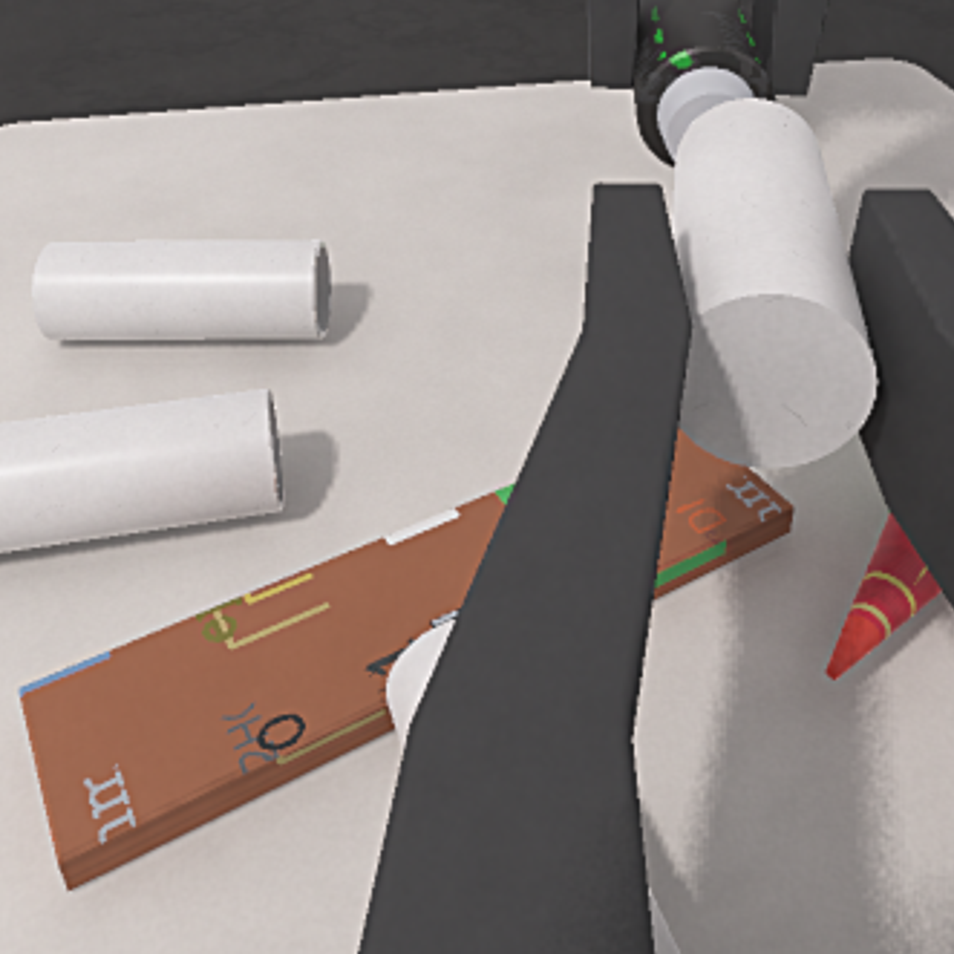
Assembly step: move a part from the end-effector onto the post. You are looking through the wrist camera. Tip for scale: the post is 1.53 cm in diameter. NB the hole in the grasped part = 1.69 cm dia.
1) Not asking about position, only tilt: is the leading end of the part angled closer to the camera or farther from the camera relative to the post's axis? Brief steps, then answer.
If it were straight, the part would be seen about 28° from end-on
It's seen about 23° from end-on
Its tail end leans 28 - 23 = 5° closer to the camera, so its leading end points farther from the camera
Final answer: farther

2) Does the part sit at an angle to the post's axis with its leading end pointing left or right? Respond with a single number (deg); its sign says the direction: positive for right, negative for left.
4

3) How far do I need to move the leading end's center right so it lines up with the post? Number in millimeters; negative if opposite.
-3.6

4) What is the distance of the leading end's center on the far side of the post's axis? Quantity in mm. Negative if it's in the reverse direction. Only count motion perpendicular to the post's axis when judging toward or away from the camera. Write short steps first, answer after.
Leading end at (747, 165), post at (716, 151)
Gap along the axis ≈ 12.4 mm
Pushed straight on, it lands at (735, 126)
Its miss has a component of 18.8 px closer to the camera
Scale that way ≈ 6.14 px/mm
Offset = 18.8 / 6.14 = 3.1 mm
Final answer: -3.1
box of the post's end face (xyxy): [700, 137, 731, 165]
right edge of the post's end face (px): (731, 147)
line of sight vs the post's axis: 27 deg
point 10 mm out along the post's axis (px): (724, 183)
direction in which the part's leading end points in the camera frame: [0.16, -0.45, 0.88]
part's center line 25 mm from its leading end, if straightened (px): (776, 263)
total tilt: 7 deg
